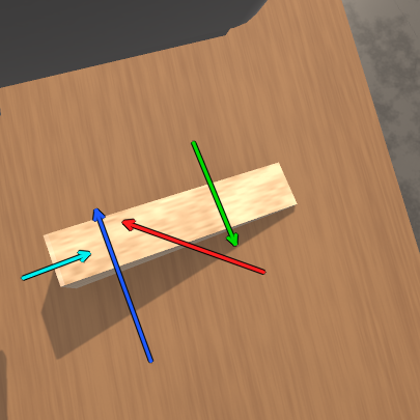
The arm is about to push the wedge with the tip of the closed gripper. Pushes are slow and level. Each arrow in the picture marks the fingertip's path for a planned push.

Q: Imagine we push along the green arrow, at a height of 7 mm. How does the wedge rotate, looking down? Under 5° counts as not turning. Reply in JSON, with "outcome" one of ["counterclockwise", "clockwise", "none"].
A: {"outcome": "clockwise"}
